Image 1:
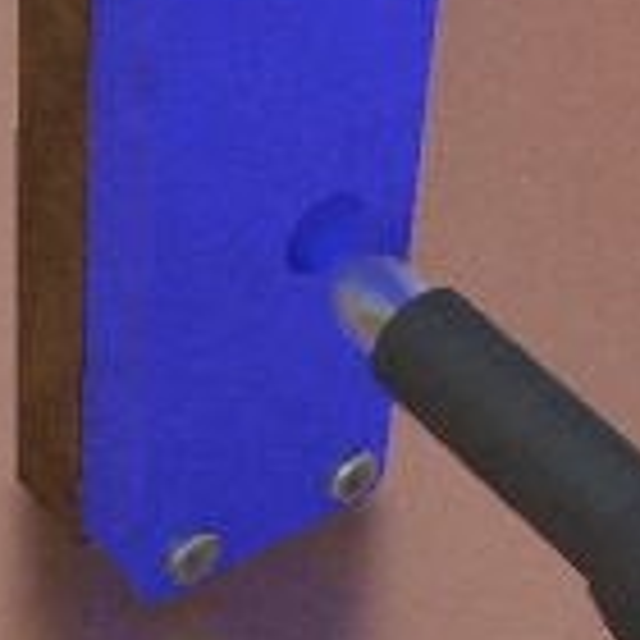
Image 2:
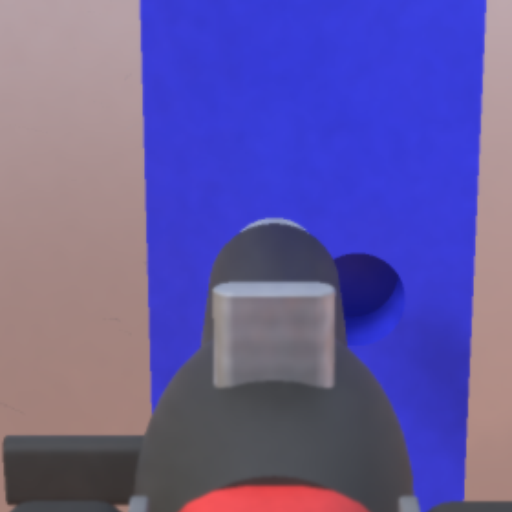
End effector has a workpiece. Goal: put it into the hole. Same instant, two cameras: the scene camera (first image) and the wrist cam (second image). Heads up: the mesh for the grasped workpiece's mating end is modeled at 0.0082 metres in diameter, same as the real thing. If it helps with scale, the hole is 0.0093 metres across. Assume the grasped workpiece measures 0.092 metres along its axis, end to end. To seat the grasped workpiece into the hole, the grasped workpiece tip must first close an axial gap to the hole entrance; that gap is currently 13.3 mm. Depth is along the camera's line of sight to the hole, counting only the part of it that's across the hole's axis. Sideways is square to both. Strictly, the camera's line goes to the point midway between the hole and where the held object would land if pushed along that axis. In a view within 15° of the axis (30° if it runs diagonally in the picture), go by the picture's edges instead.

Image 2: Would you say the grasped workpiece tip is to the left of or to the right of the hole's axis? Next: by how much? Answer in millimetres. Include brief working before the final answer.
Tip at [274, 255], hole at [356, 300]
Gap along the axis ≈ 13.3 mm
Pushed straight in, it lands at [274, 218]
Its miss has a component of 75.2 px left
Scale that way ≈ 10.47 px/mm
Offset = 75.2 / 10.47 = 7.2 mm
=> 7.2 mm left

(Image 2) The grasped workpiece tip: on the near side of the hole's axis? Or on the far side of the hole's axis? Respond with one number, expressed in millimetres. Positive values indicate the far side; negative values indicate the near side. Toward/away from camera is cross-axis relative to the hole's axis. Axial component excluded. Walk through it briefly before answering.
Image 2: tip at [274, 255], hole at [356, 300]
Image 1: tip at [351, 277], hole at [325, 234]
Let g be the gap along the axis, d the offset away from image 2's camera, and s the offset to the right in image 2
s ≈ -7.2 mm
In image 2 it looks -5.0 mm out along the axis: 0.29 g + 0.95 d + 0.07 s = -5.0
In image 1 it looks 4.3 mm out along the axis: 0.81 g + 0.49 d + 0.31 s = 4.3
Solving: g = 13.4 mm, d = -8.8 mm
=> -8.8
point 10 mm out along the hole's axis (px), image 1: [390, 292]
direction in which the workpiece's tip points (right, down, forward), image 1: [-0.59, -0.49, 0.64]
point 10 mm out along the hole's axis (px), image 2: [362, 332]
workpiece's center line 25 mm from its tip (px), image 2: [274, 346]
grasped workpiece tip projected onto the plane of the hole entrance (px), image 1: [262, 197]
